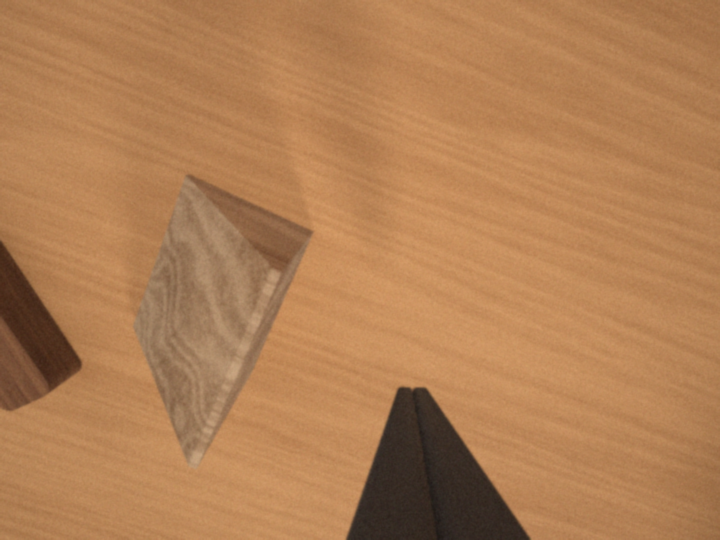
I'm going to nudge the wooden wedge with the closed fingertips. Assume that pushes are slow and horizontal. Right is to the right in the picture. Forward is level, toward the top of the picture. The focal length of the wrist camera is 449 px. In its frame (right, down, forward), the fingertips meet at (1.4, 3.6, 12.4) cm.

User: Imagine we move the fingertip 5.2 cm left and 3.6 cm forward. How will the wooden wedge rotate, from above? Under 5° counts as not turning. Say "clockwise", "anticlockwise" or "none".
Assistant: anticlockwise

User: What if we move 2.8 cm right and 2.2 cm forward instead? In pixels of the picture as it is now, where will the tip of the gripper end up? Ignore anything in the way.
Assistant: (522, 329)

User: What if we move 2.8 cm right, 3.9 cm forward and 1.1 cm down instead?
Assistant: (514, 255)

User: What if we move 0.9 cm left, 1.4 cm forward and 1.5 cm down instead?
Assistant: (380, 332)
